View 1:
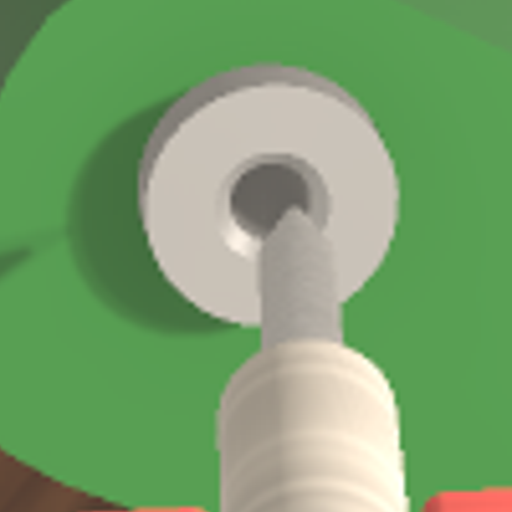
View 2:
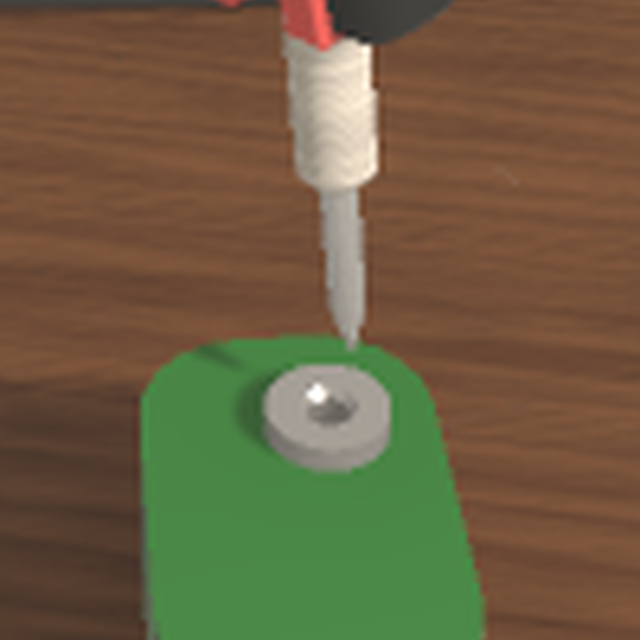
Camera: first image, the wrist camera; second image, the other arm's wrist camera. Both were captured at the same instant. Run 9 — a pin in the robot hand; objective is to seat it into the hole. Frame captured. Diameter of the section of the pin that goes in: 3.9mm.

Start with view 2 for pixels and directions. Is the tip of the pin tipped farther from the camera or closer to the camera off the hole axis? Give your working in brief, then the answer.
If it were straight, the pin would be seen about 49° from end-on
It's seen about 53° from end-on
Its back end leans 53 - 49 = 4° farther from the camera, so its tip points closer to the camera
Answer: closer
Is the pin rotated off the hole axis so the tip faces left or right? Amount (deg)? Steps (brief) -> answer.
Tip at (351, 348)
30 mm back along its center line: (332, 105)
If it were straight, that would be at (367, 117)
The difference has a component of 36.0 px left
At about 10.17 px/mm, that's 36.0 / 10.17 = 3.5 mm
Its back end leans asin(3.5 / 30) = 7° that way, so its tip points right
Answer: right, 7°
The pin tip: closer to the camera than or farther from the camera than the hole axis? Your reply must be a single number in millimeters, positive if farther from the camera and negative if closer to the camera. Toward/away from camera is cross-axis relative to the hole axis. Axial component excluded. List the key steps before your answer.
View 2: tip at (351, 348), hole at (328, 405)
View 1: tip at (293, 211), hole at (272, 207)
Let g be the gap along the axis, d the offset away from view 2's camera, and s the offset to the right in view 2
s ≈ 2.1 mm
In view 2 it looks 6.2 mm out along the axis: 0.74 g + 0.68 d = 6.2
In view 1 it looks 0.6 mm out along the axis: 0.39 g - 0.77 d - 0.5 s = 0.6
Solving: g = 7.1 mm, d = 1.4 mm
Answer: 1.4
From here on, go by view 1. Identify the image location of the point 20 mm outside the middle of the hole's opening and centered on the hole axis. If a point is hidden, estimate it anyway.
(334, 357)
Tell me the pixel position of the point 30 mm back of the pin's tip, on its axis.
(312, 495)
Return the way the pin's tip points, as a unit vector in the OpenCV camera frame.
[-0.08, -0.56, 0.83]
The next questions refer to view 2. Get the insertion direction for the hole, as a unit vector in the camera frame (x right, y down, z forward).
[0.00, 0.80, 0.59]
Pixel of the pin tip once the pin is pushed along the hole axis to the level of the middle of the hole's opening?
(347, 397)
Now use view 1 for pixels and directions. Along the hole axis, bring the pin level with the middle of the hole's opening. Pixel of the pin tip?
(273, 162)
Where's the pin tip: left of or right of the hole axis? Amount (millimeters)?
right, 0.9 mm
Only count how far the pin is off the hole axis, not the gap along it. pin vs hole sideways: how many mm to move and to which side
0.9 mm, left
